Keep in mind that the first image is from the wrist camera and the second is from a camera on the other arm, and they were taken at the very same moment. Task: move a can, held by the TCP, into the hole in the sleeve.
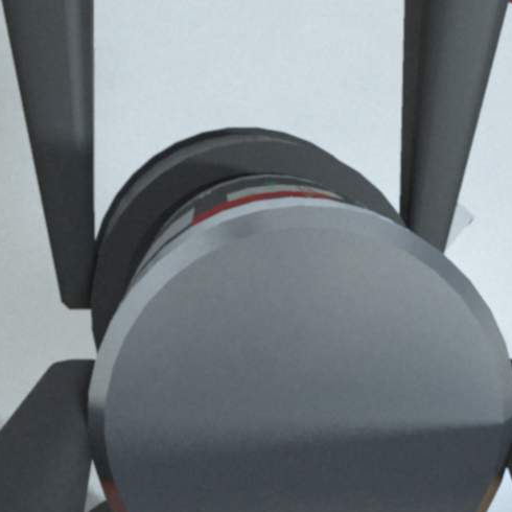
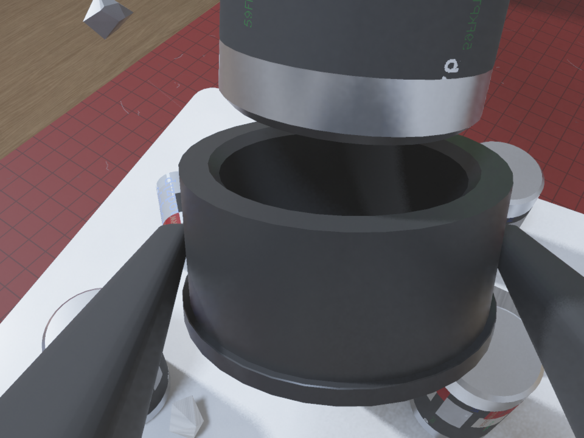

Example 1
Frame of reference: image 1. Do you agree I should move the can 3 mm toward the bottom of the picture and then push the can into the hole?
Not yet. Tilt the can's rear end 4.3 degrees to the right, pivoting on its leading end. Then make that move, and slide it straight in.
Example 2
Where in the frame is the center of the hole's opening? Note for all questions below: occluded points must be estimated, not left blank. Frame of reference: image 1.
(260, 311)
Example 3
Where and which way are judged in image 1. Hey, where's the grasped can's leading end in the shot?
(268, 307)
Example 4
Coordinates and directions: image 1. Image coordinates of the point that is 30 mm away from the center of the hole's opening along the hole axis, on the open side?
(283, 353)
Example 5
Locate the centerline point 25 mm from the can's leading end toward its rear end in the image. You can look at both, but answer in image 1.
(277, 338)
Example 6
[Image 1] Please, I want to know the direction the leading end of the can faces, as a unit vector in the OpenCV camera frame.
[-0.02, -0.21, 0.98]
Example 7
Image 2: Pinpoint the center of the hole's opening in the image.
(342, 158)
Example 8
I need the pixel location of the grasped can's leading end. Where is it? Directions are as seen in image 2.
(347, 103)
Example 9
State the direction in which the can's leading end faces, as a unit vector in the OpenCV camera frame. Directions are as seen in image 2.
[-0.08, 0.88, 0.46]
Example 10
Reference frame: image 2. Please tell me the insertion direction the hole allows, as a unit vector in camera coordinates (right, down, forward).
[0.00, 0.90, 0.43]
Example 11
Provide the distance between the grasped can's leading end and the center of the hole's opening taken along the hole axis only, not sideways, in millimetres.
12
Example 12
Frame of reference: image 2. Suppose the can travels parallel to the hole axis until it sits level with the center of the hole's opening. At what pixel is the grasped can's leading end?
(344, 164)
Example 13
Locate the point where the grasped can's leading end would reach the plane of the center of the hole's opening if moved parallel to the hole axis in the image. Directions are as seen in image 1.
(259, 294)
